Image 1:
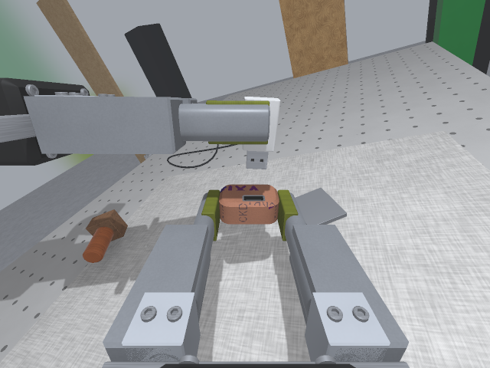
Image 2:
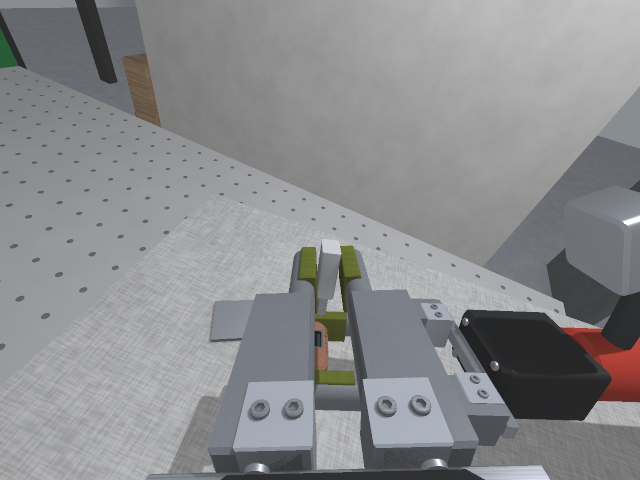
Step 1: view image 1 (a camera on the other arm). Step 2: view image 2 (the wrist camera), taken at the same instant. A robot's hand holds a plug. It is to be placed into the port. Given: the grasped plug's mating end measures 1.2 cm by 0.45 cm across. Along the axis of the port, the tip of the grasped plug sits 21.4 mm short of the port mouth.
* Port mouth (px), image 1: (253, 198)
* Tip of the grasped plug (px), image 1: (256, 167)
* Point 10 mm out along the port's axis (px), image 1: (253, 184)
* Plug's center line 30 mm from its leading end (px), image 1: (260, 116)
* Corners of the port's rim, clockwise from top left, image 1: (243, 196), (262, 196), (263, 200), (243, 200)
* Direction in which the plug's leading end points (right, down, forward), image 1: [-0.05, 0.86, 0.50]
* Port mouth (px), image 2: (317, 338)
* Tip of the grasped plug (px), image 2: (321, 308)
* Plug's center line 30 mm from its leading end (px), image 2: (328, 261)
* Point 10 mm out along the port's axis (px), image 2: (319, 325)
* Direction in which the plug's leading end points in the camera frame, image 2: [-0.13, 0.91, 0.38]
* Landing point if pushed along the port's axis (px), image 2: (316, 337)
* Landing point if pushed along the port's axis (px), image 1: (255, 197)

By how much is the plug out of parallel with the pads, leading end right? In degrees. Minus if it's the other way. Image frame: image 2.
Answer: -9

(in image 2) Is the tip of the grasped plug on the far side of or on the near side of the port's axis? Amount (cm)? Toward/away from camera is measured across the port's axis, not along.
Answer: Far side, 0.1 cm

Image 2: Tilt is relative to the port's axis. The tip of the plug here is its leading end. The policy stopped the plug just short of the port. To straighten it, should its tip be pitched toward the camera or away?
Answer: Its tip should be pitched away from the camera.

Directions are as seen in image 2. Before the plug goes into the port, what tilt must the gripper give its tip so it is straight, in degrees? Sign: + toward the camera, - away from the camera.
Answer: -3°

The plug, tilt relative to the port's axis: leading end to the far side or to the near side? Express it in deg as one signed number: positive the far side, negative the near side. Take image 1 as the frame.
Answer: 0
